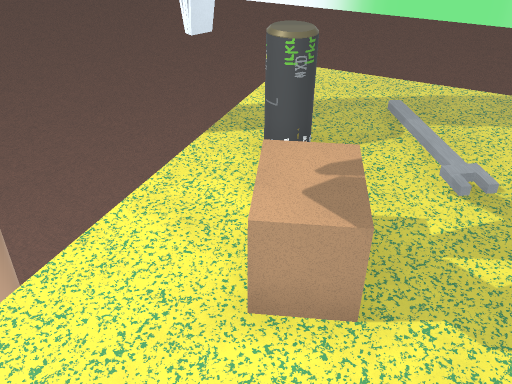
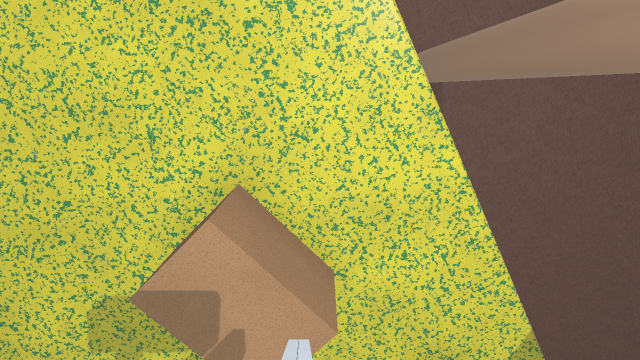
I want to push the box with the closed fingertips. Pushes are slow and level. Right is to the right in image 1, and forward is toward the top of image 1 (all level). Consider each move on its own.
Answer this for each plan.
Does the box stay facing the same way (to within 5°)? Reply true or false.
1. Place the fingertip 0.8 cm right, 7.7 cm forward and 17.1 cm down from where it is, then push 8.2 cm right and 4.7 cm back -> false
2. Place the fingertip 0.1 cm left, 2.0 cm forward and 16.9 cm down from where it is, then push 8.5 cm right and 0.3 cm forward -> false
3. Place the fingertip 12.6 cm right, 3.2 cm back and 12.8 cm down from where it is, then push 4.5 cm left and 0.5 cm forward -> false
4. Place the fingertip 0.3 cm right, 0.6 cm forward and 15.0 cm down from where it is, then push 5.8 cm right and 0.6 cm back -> true
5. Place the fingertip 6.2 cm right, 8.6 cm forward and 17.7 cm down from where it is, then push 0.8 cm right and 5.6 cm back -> true
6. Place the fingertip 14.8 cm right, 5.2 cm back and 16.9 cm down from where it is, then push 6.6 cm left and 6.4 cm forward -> false
